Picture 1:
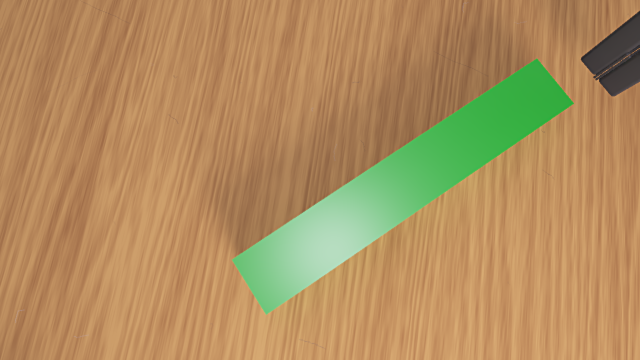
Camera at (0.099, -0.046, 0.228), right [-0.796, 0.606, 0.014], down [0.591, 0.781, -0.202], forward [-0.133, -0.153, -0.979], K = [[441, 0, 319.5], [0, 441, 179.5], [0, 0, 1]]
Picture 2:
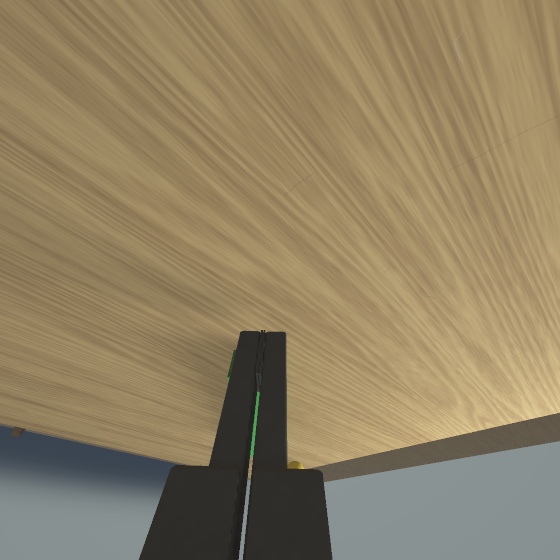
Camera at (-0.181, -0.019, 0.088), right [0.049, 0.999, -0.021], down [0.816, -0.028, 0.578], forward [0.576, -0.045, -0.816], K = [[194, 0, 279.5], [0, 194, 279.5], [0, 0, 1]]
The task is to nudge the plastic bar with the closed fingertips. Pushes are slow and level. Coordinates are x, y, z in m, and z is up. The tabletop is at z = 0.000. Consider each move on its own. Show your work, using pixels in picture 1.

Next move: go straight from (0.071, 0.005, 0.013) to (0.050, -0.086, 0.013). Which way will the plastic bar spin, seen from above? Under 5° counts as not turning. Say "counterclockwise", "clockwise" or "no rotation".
Center of mass: (405, 182)
Path: (426, 322) to (342, 145)
Looking along the push, its line passes 0.021 m left of the center of mass.
Pushing on the left turns it clockwise.
Answer: clockwise

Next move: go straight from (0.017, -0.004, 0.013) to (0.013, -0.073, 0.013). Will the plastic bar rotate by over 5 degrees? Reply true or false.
Center of mass: (405, 182)
Path: (500, 237) to (415, 123)
Looking along the push, its line passes 0.022 m right of the center of mass.
Pushing on the right turns it counterclockwise.
Answer: true

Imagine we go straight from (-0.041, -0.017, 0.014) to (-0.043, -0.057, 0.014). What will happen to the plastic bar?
Center of mass: (405, 182)
Path: (569, 146) to (518, 83)
Looking along the push, its line passes 0.079 m right of the center of mass.
Pushing on the right turns it counterclockwise.
Answer: It slides, and turns counterclockwise by about 20° (seen from above).
